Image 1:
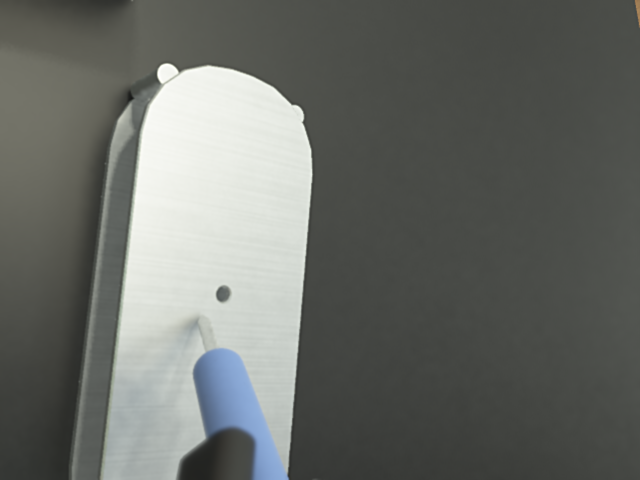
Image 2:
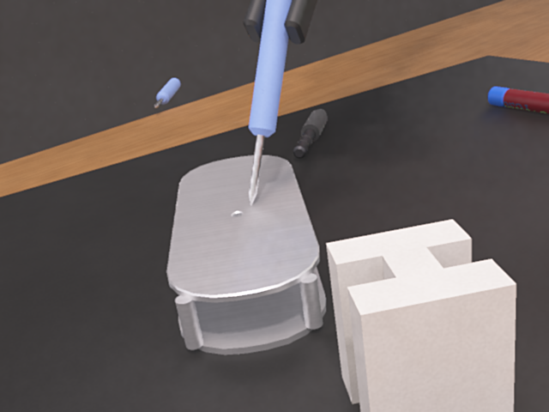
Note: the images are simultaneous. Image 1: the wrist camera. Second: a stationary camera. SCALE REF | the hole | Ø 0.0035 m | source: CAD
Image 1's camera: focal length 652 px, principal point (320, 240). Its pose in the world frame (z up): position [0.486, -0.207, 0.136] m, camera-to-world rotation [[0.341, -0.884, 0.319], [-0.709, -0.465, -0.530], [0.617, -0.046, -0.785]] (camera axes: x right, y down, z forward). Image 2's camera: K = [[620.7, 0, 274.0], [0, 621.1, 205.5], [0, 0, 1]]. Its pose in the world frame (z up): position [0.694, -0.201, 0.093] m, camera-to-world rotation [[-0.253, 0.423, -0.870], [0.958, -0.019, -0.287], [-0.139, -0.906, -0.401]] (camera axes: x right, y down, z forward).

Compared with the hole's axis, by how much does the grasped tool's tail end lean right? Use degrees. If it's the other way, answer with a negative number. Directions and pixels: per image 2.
18

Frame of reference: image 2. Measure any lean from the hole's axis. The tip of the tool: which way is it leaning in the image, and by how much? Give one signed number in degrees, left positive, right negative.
18°

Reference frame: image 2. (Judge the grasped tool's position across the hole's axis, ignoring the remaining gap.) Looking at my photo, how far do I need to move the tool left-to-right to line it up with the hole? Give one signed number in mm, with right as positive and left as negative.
-5.2 mm

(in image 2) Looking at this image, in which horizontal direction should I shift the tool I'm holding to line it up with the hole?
To the left.

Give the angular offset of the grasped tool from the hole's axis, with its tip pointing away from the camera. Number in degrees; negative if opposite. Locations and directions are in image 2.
-22

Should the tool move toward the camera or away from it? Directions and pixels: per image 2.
toward

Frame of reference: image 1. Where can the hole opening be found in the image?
(223, 294)

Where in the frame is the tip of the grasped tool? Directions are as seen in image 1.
(202, 315)

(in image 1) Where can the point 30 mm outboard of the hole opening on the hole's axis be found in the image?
(304, 297)

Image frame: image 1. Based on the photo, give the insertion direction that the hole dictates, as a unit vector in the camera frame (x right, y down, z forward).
[-0.62, 0.05, 0.79]

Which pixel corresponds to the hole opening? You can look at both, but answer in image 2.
(237, 214)

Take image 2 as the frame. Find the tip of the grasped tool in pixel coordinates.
(251, 205)

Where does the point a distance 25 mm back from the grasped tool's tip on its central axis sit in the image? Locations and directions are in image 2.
(261, 134)

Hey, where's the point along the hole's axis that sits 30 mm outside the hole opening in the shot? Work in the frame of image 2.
(222, 130)

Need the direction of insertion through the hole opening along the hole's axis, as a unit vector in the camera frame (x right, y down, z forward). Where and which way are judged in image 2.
[0.14, 0.91, 0.40]

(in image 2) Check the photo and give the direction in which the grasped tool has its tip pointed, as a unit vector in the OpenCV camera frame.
[-0.14, 0.99, 0.01]

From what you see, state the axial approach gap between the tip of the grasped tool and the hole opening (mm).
0.2 mm

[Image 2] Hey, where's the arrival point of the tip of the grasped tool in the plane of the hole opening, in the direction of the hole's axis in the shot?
(251, 206)

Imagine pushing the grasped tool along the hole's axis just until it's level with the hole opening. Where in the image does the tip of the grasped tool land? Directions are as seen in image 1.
(201, 315)
